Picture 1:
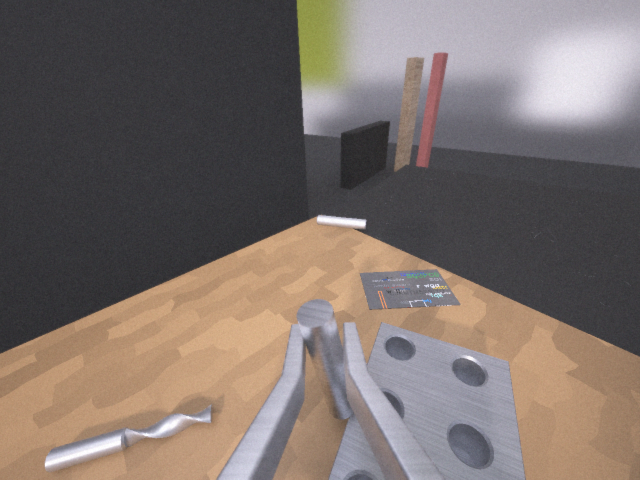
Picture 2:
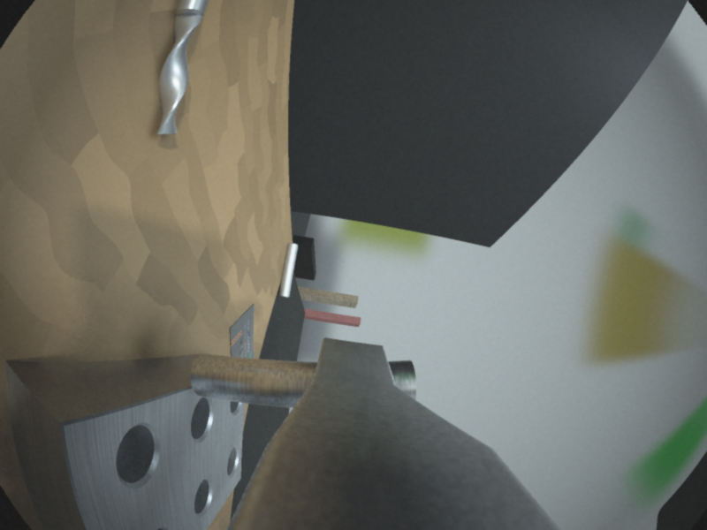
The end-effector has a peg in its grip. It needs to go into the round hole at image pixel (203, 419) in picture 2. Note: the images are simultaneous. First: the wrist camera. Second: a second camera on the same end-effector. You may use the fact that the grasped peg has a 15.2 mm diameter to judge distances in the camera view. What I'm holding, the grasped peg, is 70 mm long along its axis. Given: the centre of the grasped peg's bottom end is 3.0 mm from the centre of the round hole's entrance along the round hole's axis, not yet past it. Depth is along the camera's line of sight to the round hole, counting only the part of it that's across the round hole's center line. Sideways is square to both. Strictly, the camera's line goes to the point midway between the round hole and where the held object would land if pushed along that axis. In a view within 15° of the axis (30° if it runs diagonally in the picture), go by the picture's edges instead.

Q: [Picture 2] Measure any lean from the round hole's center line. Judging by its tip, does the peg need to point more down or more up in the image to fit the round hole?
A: up
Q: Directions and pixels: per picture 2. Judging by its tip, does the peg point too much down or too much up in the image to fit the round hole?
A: down
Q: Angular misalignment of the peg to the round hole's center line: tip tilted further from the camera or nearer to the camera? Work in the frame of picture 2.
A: further
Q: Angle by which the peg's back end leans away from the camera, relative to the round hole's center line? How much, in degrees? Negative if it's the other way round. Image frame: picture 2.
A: -7
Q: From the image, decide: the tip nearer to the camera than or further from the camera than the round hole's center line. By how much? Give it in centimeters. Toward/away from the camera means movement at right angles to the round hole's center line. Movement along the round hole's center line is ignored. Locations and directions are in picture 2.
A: 1.7 cm nearer
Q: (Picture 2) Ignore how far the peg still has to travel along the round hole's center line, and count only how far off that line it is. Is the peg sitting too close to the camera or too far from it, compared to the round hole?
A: Too close
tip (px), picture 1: (341, 404)
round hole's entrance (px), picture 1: (384, 406)
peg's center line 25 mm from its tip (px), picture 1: (333, 377)
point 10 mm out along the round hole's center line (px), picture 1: (386, 396)
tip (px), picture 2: (201, 374)
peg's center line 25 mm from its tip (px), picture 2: (267, 382)
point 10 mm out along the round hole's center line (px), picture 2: (225, 426)
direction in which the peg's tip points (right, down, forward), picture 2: [-1.00, 0.00, -0.04]
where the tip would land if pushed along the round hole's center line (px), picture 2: (194, 372)
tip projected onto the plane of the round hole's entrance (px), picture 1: (341, 407)
